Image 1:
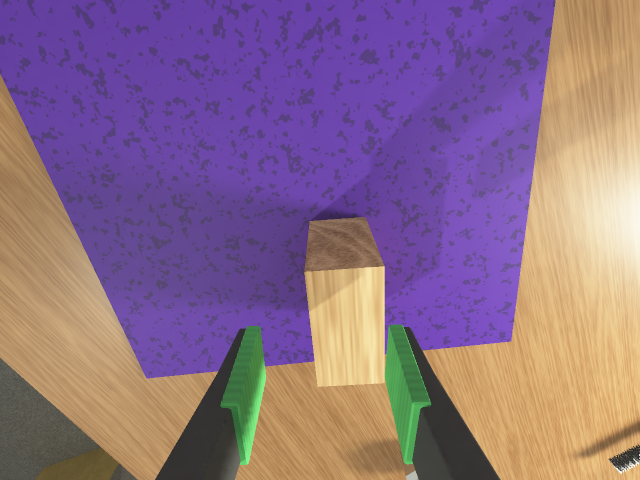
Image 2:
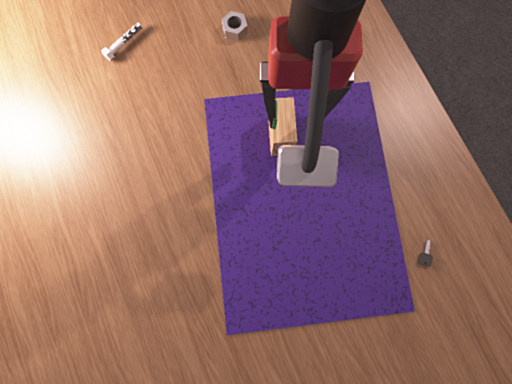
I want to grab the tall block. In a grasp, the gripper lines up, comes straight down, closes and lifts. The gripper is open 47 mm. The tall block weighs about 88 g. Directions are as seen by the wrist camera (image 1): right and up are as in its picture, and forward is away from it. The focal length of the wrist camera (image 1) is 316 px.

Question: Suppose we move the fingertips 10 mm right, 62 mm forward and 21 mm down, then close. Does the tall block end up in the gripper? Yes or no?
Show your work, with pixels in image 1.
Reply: Open fingertips: (299, 351) and (381, 350)
Their height above the table: 40 mm
Way in: clear.
The fingers overlap it by 23 mm from their tips.
Width at the pads: 33 mm
Once gripped, the pads press on it head-on.
Weight: about 88 g
Center of mass: (343, 294), 30 mm horizontally from the middle of where it's gripped
The pads can hold that.
Answer: Yes

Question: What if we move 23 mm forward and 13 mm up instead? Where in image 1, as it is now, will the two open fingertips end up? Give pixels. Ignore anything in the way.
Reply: (272, 305) and (375, 304)

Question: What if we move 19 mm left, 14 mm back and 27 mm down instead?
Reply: (201, 445) and (339, 445)

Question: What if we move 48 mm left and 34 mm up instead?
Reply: (137, 263) and (259, 261)

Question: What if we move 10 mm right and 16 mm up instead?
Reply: (290, 310) and (413, 308)

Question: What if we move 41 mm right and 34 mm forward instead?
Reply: (358, 327) and (454, 327)

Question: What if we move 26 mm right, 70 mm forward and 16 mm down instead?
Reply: (327, 338) and (405, 338)

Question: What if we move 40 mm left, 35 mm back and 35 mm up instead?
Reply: (93, 270) and (264, 268)

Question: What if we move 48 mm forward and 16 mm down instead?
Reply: (279, 350) and (367, 349)
